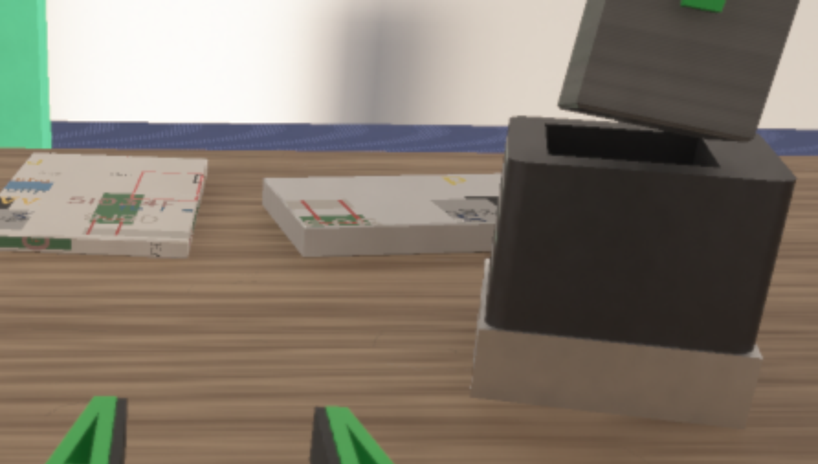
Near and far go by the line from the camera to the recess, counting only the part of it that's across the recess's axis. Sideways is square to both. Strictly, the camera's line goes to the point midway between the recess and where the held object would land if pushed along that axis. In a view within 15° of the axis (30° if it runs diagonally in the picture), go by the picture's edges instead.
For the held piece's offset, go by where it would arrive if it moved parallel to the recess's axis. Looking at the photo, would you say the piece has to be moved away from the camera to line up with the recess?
Yes
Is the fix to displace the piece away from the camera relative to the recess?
Yes
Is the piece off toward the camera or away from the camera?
toward the camera
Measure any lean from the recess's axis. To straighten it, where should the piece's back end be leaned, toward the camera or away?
It should be leaned toward the camera.
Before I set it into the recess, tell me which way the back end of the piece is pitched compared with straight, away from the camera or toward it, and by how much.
Away from the camera by 12°
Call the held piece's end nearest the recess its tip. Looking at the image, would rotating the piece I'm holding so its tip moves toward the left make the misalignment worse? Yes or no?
Yes
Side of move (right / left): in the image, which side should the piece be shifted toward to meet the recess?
Left
